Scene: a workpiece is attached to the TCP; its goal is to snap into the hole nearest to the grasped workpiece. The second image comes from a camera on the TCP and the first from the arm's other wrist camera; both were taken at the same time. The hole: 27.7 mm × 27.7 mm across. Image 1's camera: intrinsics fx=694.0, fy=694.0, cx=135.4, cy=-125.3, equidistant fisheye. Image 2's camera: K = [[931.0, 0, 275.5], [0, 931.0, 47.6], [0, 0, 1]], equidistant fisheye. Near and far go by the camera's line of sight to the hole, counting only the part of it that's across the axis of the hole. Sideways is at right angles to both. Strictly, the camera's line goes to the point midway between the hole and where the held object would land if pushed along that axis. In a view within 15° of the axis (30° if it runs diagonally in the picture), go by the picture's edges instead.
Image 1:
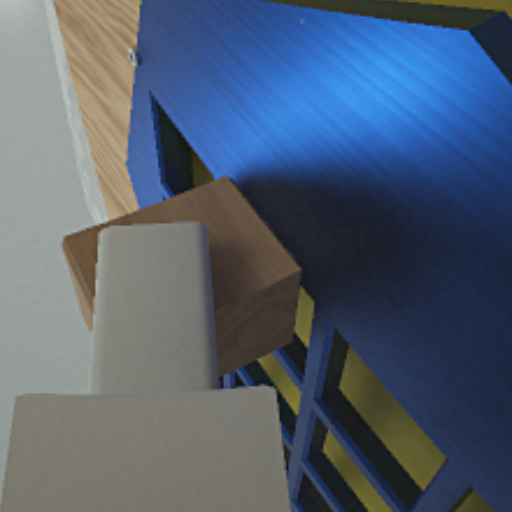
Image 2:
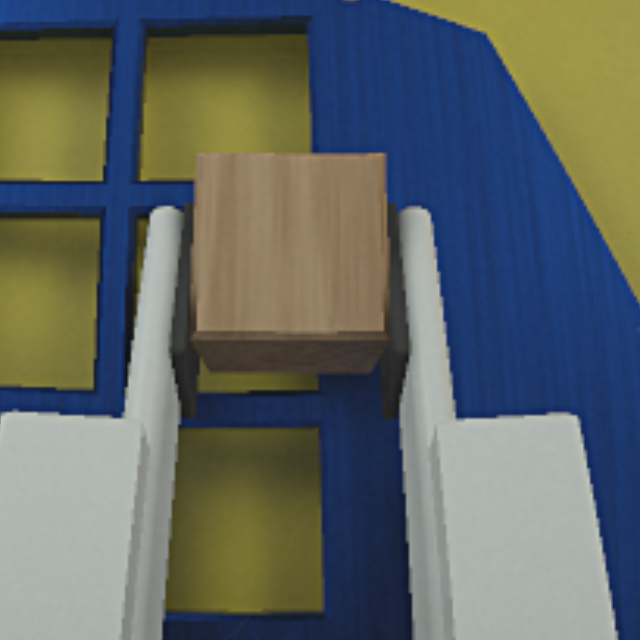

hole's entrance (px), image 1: [264, 290]
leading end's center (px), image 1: [264, 259]
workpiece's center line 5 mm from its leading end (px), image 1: [238, 271]
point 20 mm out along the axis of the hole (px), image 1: [161, 335]
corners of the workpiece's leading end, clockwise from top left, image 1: [233, 180], [302, 266], [293, 334], [234, 253]
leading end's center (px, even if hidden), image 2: [290, 297]
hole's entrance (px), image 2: [223, 298]
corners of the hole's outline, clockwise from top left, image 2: [134, 211], [313, 209], [319, 389], [128, 389]
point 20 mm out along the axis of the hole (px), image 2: [212, 265]
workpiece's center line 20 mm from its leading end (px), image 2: [290, 264]
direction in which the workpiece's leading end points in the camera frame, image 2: [0.01, 0.46, 0.89]
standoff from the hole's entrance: 0.1 mm
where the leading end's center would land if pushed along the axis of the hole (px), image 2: [290, 298]
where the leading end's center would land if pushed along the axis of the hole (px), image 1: [265, 258]
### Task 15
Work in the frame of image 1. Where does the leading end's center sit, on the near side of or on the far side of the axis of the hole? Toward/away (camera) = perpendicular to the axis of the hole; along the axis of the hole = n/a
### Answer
near side
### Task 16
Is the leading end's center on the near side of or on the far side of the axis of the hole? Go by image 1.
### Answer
near side
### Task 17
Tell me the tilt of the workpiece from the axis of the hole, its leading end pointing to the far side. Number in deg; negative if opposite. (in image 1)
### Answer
0
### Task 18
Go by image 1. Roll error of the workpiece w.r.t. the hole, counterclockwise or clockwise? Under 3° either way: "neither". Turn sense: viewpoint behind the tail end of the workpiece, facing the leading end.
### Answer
neither
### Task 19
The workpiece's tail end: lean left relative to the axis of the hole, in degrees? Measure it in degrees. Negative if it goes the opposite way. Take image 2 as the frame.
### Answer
0
